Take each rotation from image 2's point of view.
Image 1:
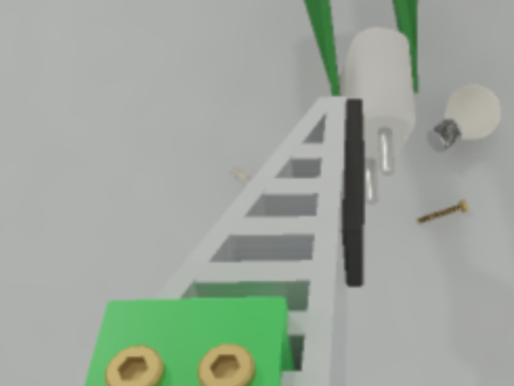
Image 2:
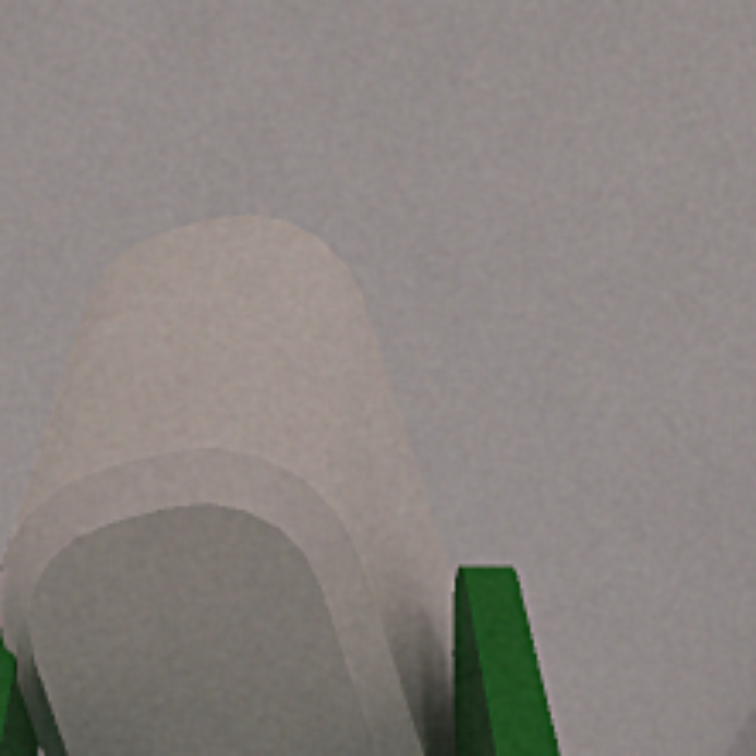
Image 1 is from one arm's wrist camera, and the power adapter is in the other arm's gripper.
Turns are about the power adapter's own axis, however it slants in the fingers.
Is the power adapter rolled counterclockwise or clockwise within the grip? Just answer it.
Counterclockwise
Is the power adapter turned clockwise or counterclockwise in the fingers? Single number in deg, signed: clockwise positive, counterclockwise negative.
-17
